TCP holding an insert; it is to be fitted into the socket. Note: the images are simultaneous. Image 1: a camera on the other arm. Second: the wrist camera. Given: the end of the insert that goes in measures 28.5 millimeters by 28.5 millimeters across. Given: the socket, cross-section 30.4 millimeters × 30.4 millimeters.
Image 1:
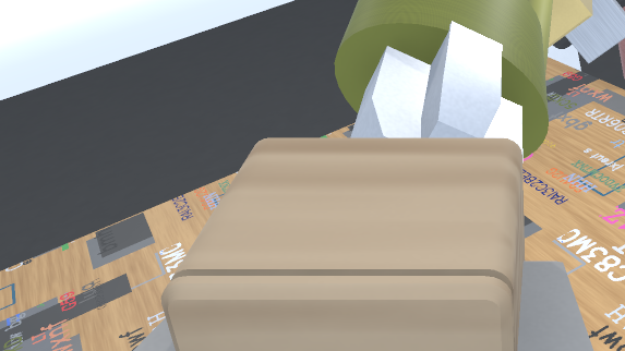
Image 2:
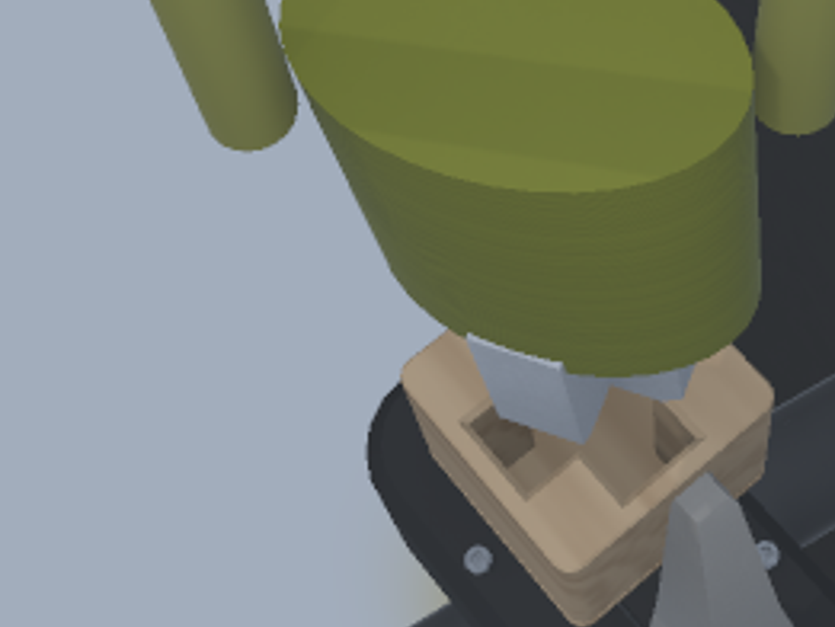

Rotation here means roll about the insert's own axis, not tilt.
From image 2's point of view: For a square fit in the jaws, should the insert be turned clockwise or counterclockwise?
Counterclockwise

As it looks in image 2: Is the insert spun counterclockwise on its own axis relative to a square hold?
No
